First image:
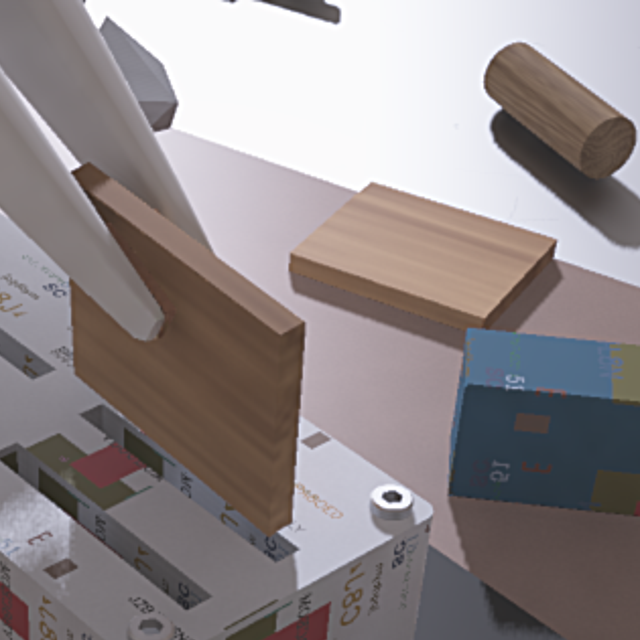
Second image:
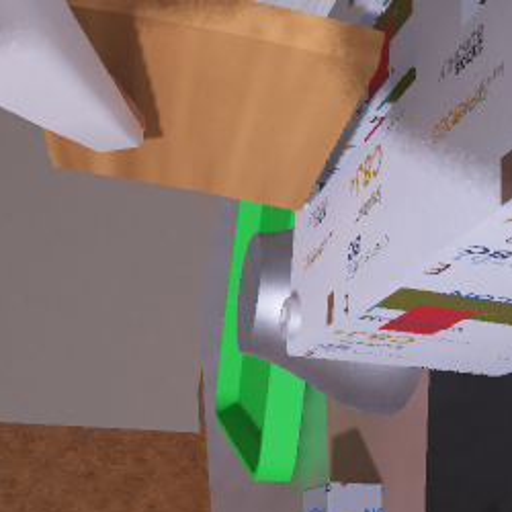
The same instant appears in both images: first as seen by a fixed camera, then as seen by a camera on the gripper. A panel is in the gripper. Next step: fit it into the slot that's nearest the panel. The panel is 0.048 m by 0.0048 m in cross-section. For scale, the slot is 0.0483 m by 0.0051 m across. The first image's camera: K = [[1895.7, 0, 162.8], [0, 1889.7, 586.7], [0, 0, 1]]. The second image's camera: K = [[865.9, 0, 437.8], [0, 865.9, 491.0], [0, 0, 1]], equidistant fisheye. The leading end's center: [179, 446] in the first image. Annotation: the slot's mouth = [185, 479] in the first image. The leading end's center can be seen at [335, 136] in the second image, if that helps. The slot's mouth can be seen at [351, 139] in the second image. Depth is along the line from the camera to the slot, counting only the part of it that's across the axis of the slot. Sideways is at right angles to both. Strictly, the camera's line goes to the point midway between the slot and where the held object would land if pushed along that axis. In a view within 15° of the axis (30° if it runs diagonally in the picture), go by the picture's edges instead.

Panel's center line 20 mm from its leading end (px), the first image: [179, 352]
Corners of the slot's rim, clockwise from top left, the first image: [78, 414], [102, 403], [300, 549], [275, 562]
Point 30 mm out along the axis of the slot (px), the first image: [191, 319]
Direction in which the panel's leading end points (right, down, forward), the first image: [0.00, 0.66, 0.75]
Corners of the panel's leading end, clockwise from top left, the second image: [385, 32], [378, 67], [301, 211], [306, 184]
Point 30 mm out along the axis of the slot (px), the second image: [136, 109]
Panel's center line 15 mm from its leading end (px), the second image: [226, 113]
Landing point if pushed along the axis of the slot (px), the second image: [358, 140]
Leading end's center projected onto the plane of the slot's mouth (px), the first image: [178, 463]
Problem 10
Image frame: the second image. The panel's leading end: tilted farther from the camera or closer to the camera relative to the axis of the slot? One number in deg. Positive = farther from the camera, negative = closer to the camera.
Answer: -7
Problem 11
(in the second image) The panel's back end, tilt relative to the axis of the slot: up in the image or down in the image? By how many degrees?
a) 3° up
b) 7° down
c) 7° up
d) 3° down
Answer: a
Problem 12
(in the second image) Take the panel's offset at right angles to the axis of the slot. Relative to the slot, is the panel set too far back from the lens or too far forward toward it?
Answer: Too far forward toward the lens, 4.2 mm.
